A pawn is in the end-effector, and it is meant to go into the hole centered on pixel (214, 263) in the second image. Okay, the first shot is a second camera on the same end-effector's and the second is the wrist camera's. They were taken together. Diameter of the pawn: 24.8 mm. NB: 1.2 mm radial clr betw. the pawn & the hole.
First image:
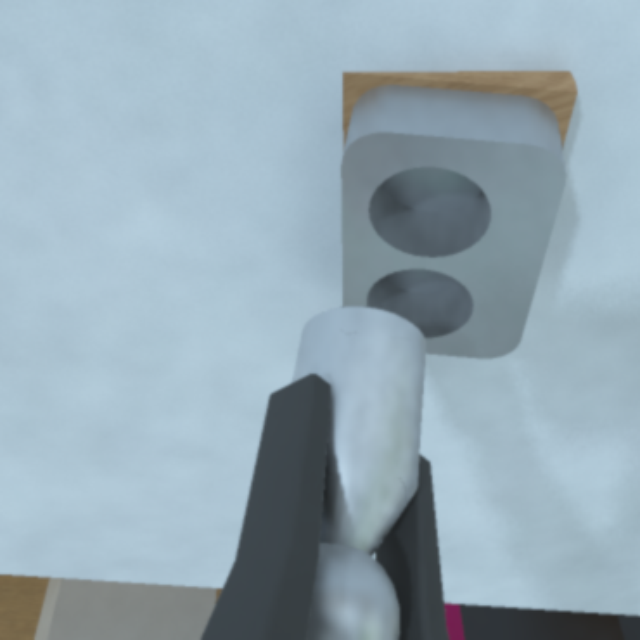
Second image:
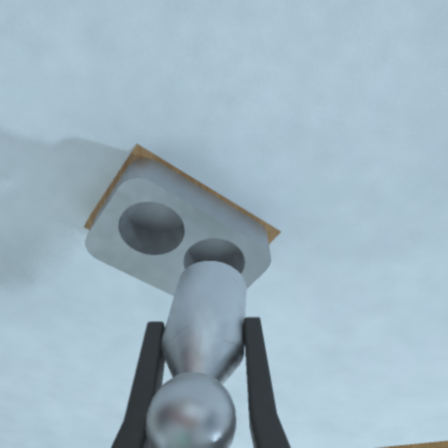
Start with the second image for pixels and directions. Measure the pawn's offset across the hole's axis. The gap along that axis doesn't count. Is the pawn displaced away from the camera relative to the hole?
No
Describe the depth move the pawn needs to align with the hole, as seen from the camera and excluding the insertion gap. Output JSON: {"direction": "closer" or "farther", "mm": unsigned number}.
{"direction": "farther", "mm": 13.7}
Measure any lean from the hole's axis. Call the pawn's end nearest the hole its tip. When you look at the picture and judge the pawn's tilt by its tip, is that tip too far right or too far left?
The tip is too far right.
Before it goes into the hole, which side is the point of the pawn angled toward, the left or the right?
It's angled toward the right.
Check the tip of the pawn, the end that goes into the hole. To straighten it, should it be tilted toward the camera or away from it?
Toward the camera
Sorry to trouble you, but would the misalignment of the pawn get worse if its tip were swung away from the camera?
Yes
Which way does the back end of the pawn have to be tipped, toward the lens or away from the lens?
Away from the lens
